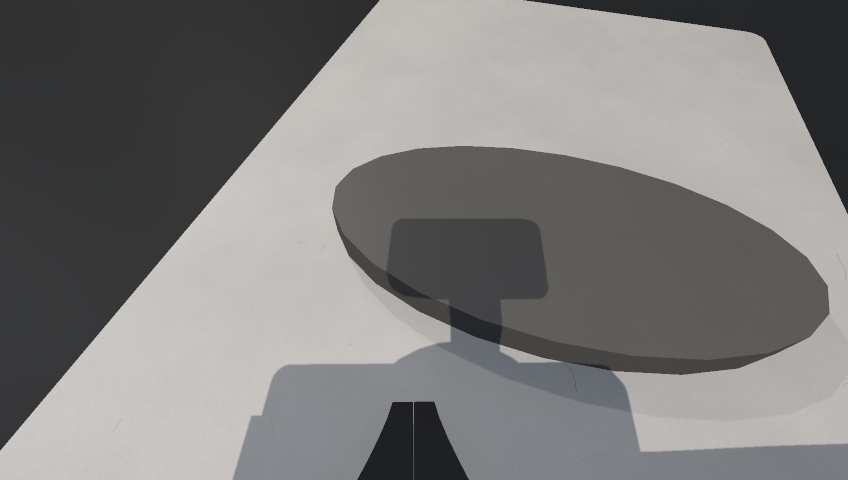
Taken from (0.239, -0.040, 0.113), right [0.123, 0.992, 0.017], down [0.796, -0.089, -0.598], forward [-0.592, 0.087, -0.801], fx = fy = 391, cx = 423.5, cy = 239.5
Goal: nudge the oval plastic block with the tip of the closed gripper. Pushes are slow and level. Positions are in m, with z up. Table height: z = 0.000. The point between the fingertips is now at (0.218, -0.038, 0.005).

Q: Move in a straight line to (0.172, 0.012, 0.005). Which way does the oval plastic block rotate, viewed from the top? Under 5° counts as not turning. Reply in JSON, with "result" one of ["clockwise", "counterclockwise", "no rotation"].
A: {"result": "no rotation"}

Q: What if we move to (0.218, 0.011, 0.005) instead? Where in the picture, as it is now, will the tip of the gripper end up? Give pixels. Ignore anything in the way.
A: (595, 402)

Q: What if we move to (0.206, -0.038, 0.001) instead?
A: (409, 384)
